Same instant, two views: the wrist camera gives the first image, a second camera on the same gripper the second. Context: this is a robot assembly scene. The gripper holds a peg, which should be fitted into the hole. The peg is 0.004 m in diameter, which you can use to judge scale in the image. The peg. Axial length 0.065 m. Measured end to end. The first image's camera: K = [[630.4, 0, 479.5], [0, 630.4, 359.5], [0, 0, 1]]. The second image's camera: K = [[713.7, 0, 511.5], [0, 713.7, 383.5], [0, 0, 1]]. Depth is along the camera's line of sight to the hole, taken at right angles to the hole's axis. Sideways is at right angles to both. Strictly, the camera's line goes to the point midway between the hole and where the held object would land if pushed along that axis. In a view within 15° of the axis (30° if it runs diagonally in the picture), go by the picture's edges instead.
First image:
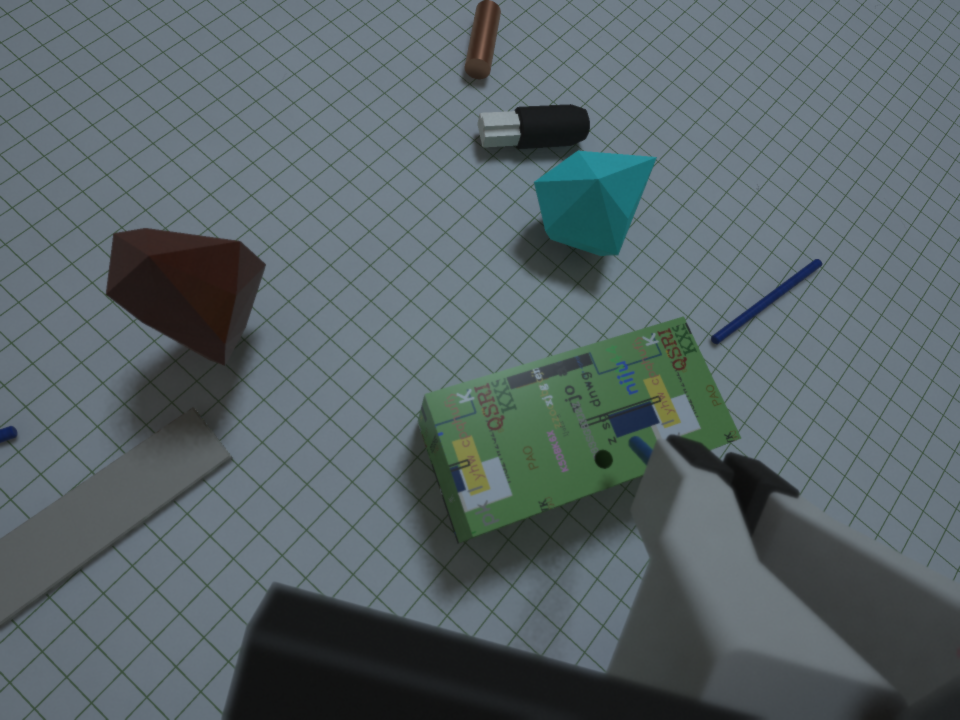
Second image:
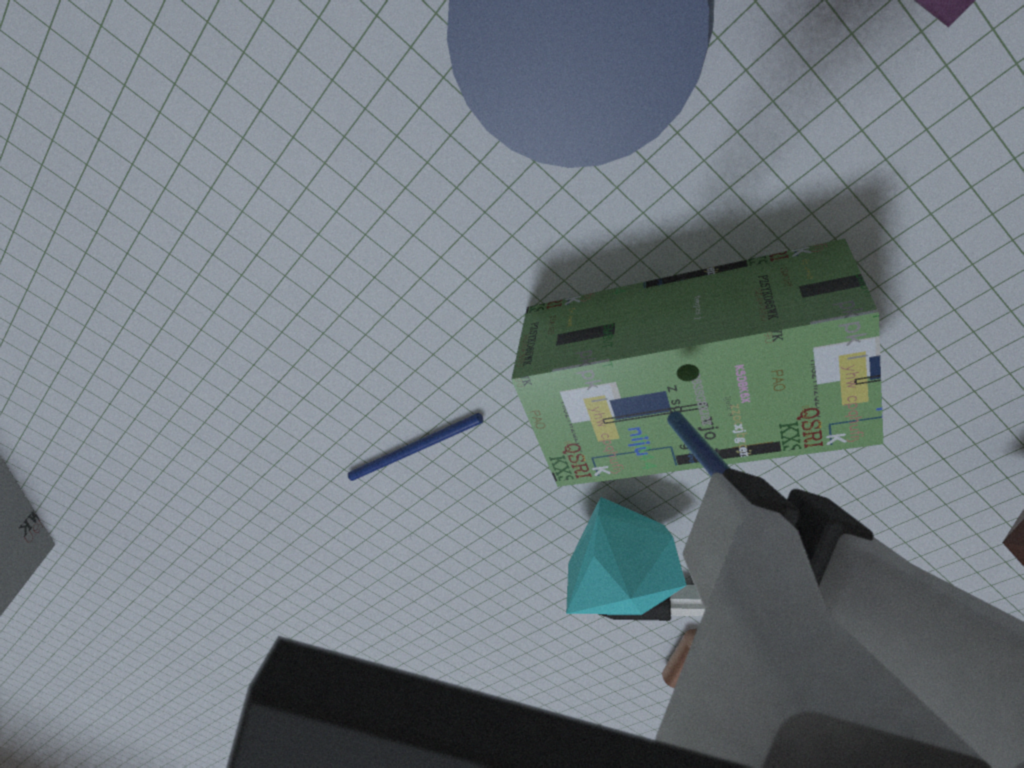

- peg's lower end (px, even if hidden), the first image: (635, 442)
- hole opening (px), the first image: (603, 459)
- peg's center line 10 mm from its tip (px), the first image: (643, 451)
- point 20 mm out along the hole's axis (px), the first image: (628, 445)
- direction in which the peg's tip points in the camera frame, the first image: [0.03, -0.09, 1.00]
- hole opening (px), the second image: (688, 372)
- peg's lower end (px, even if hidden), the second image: (674, 418)
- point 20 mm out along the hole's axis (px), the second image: (692, 426)
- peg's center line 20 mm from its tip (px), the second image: (700, 448)
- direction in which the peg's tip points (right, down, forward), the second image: [-0.05, -0.27, 0.96]
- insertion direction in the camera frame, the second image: [0.14, -0.64, 0.76]
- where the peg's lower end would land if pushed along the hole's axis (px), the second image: (672, 376)
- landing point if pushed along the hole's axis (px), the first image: (614, 453)

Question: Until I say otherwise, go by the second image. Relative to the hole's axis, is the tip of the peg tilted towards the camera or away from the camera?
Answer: away

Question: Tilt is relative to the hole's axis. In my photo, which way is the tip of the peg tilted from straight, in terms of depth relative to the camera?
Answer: Away from the camera

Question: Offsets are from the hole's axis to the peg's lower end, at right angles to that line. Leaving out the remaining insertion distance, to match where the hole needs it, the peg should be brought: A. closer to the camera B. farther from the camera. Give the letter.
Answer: A

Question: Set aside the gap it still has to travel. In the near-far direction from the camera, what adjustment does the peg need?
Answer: Move it nearer the camera.

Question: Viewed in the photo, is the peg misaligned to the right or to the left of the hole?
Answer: Left

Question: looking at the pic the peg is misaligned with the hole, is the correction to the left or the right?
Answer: to the right

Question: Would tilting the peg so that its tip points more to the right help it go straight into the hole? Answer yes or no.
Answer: yes
